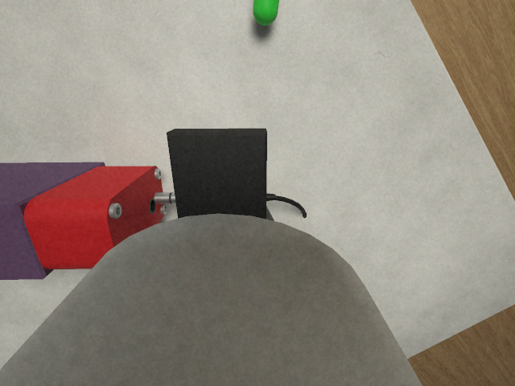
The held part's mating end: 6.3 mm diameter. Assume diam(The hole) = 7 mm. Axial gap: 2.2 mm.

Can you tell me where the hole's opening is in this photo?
[152, 206]

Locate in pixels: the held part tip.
[154, 198]

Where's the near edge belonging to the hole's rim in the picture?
[150, 206]

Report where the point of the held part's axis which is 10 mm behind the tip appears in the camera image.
[172, 198]

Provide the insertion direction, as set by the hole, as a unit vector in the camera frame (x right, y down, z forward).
[-1.00, 0.01, -0.01]

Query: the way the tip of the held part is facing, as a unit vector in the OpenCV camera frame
[-1.00, 0.01, -0.01]

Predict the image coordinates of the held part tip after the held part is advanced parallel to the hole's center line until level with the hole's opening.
[150, 198]

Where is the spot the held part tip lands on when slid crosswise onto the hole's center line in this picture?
[156, 206]

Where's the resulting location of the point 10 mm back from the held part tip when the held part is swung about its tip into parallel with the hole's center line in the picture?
[172, 198]

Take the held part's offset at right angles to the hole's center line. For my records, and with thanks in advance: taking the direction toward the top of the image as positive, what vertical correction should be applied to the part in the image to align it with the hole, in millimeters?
-4.4 mm

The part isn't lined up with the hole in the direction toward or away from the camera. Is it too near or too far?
Too near

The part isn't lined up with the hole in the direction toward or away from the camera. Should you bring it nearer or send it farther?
Farther

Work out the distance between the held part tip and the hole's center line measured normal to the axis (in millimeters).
5.1 mm
